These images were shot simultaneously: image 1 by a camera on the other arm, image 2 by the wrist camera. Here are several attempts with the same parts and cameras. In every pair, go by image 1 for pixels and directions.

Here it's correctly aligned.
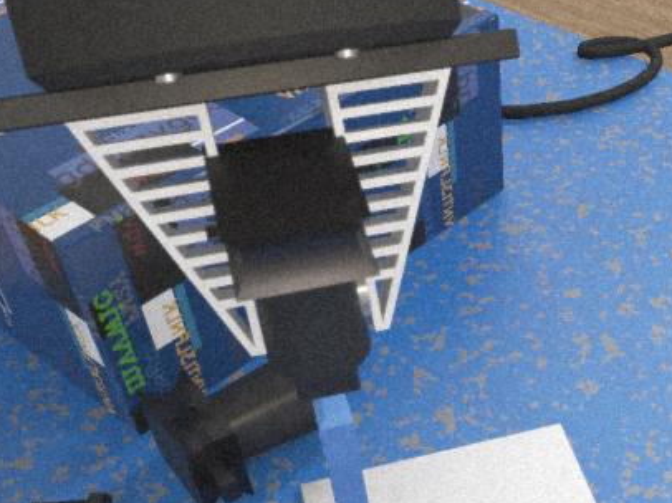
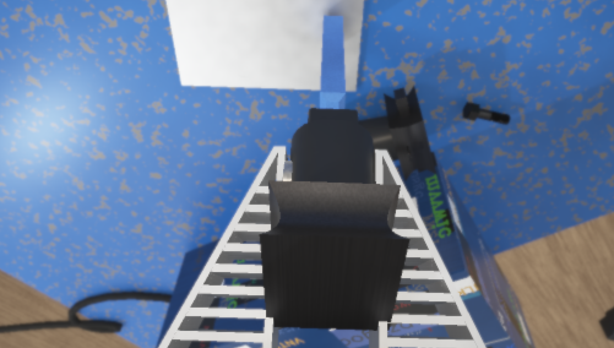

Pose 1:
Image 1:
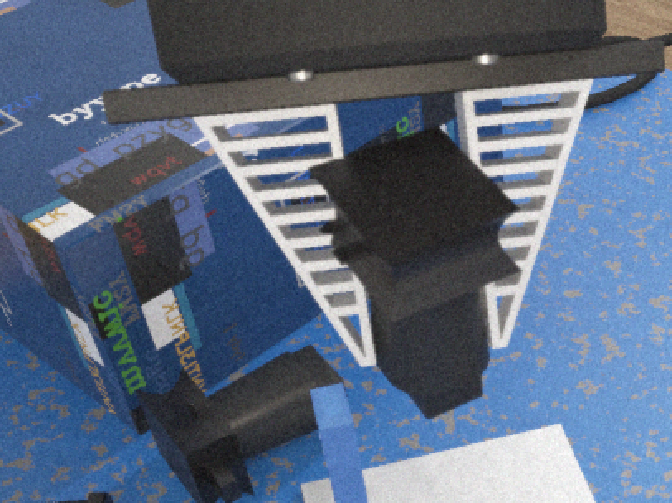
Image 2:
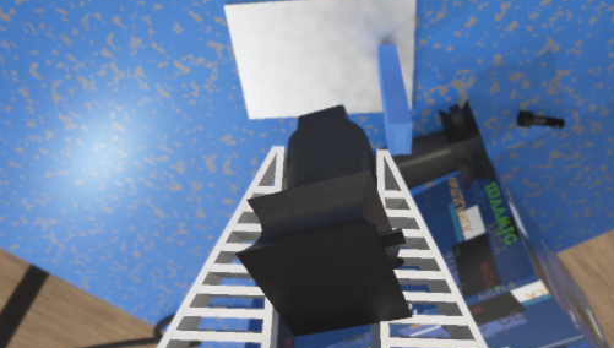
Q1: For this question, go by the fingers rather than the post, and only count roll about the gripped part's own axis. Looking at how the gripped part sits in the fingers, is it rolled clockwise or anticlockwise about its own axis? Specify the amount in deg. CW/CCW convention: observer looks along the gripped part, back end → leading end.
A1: Anticlockwise, 21°
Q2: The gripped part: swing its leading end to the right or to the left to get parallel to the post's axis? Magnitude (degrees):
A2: Left, 1°
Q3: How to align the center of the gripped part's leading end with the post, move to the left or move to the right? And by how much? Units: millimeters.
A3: Left, 23 mm
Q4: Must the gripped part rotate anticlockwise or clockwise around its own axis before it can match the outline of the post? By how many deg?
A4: Clockwise, 14°
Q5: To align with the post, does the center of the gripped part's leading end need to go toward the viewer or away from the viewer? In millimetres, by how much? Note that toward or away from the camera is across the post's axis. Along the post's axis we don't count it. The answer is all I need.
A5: Away, 15 mm
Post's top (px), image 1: [330, 400]
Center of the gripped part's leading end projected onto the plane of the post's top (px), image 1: [440, 430]

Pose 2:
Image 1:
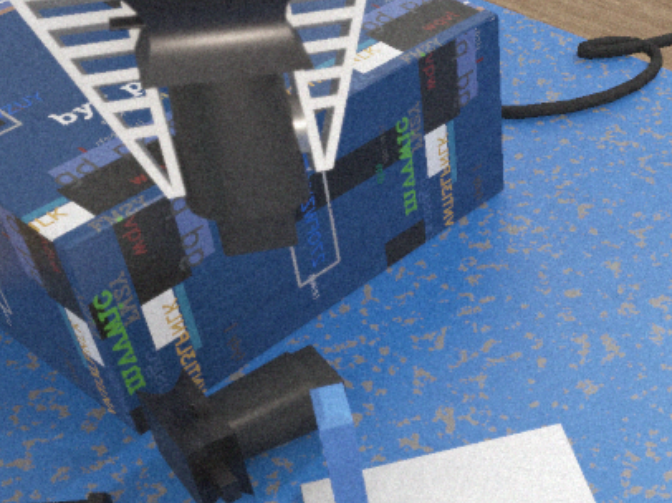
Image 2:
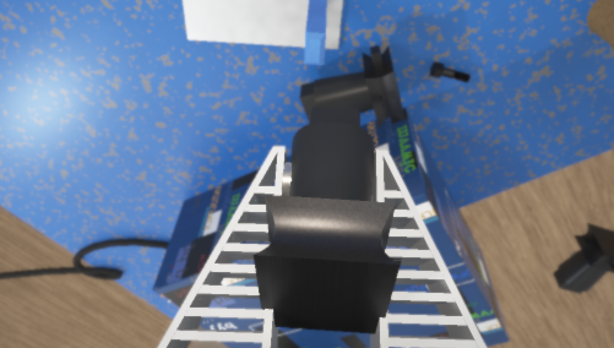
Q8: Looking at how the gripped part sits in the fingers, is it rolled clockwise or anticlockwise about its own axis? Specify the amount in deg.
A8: 0°
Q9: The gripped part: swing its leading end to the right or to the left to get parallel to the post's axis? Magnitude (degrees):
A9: Right, 2°
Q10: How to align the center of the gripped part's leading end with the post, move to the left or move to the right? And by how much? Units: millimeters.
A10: Right, 7 mm
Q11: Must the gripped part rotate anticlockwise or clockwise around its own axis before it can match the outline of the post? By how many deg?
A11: Clockwise, 2°
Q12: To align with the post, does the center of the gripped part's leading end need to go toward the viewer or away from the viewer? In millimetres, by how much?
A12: Away, 2 mm
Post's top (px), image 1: [330, 400]
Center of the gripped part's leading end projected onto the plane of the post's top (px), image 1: [299, 412]

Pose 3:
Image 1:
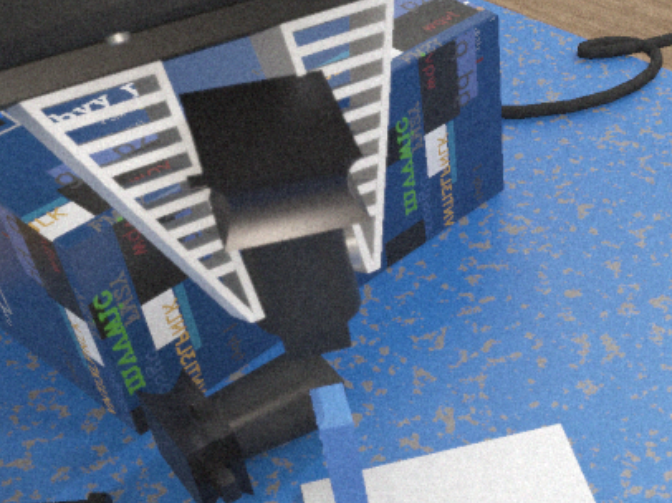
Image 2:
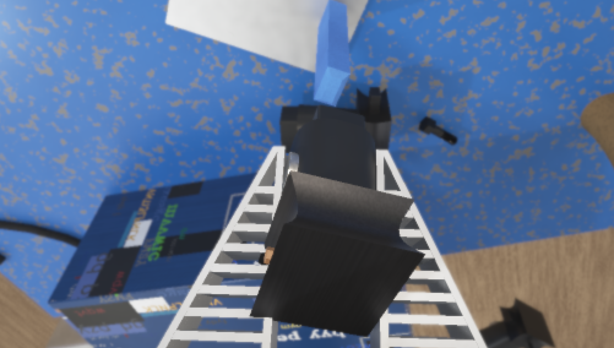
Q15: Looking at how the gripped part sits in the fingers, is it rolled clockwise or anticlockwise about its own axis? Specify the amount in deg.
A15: Clockwise, 15°
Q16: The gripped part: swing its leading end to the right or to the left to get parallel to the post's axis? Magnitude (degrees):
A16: 0°
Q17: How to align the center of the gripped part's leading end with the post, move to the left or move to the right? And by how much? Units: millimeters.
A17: Right, 1 mm
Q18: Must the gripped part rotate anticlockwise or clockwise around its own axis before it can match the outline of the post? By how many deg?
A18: Clockwise, 3°
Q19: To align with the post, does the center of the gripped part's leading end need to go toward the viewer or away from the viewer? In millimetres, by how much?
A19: Toward, 2 mm
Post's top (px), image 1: [330, 400]
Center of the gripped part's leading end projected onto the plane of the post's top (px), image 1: [325, 396]

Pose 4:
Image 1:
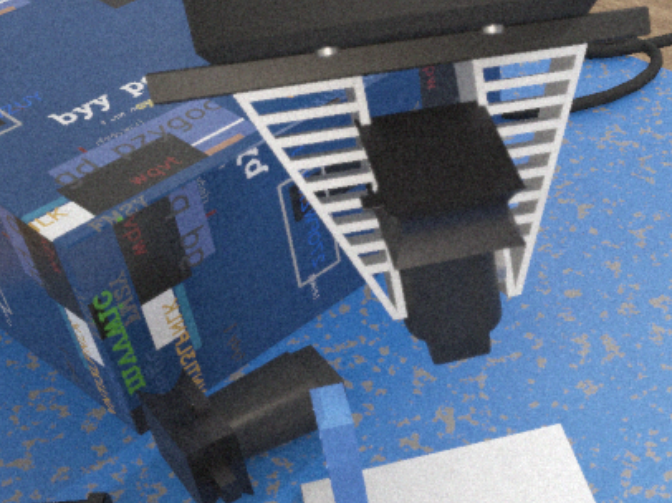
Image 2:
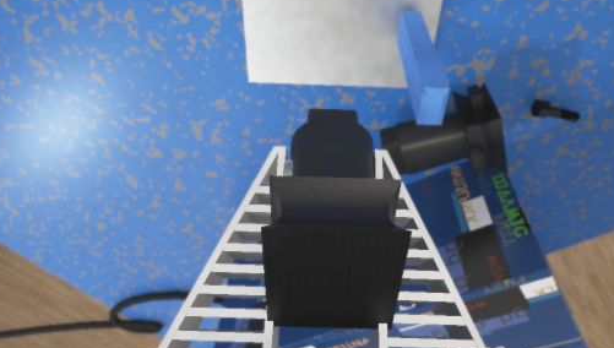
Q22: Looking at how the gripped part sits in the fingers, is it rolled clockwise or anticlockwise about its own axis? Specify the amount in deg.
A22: 0°
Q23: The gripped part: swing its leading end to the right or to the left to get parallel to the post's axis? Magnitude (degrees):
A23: 0°
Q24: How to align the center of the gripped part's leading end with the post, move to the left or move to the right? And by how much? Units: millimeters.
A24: Left, 30 mm
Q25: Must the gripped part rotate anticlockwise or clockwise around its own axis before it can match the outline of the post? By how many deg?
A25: 0°
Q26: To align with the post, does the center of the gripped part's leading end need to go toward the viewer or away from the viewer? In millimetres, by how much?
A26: Toward, 7 mm
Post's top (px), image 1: [330, 400]
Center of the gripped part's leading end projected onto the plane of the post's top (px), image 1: [454, 361]
